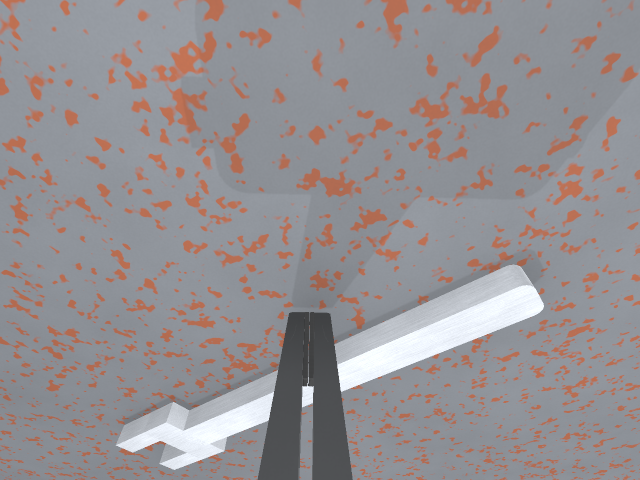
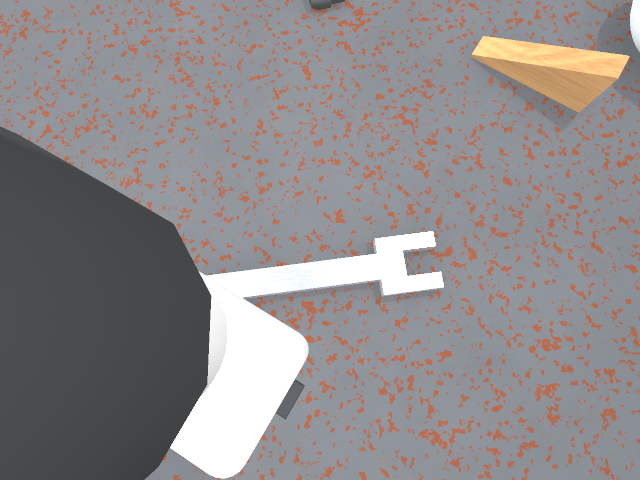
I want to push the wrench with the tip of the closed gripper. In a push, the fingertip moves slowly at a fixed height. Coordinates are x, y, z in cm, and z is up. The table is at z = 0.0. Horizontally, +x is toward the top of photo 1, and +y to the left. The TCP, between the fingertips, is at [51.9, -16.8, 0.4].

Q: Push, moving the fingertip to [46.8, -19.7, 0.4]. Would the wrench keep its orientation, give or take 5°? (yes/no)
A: no
